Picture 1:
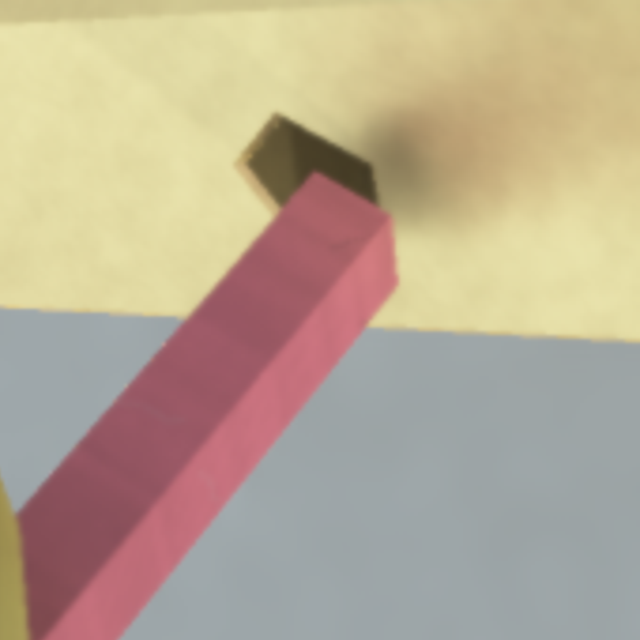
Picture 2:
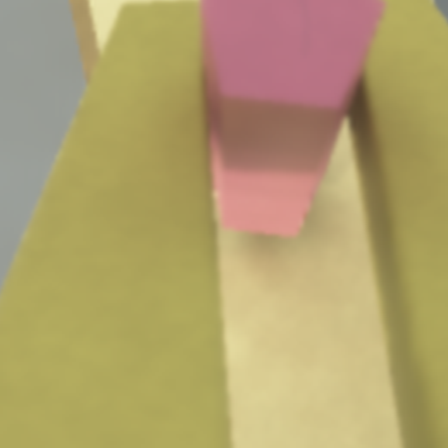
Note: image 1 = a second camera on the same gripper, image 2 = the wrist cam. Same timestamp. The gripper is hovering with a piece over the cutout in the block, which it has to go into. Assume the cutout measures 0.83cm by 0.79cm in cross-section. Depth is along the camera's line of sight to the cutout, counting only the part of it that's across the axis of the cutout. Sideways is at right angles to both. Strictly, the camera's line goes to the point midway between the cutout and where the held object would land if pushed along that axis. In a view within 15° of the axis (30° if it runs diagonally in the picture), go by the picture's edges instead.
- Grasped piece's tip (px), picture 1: (341, 233)
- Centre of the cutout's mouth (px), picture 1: (312, 189)
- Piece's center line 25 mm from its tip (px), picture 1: (64, 566)
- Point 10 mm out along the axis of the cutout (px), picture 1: (210, 310)
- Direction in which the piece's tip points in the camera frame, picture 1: [0.58, -0.46, 0.67]
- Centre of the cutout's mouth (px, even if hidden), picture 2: (262, 131)
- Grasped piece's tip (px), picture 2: (265, 182)
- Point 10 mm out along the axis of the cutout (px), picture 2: (258, 104)
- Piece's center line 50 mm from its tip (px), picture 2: (286, 43)
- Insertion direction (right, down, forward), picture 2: [-0.01, 0.21, 0.98]
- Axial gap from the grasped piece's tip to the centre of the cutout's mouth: 3 mm
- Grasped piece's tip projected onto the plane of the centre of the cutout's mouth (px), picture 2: (266, 188)
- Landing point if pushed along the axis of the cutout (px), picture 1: (370, 198)

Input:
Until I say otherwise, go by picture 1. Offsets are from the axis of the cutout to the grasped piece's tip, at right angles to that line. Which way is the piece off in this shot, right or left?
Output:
It's off to the right.

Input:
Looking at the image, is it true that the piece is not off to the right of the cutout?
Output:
No

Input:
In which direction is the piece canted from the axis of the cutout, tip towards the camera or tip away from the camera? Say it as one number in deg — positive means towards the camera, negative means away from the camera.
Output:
-3

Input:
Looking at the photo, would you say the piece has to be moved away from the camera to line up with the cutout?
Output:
Yes

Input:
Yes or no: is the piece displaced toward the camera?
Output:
Yes
